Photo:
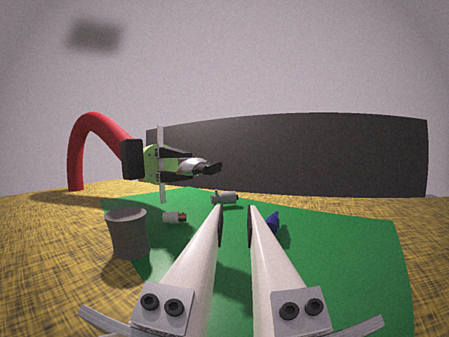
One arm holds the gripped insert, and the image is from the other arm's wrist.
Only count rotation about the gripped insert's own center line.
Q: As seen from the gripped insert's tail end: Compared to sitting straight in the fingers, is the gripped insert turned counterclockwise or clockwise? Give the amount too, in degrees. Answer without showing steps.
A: Clockwise, 16°
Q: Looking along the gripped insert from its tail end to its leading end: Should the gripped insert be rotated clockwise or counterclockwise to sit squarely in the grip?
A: Counterclockwise
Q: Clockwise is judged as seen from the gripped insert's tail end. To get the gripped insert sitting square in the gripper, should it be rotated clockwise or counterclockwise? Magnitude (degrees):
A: Counterclockwise, 16°
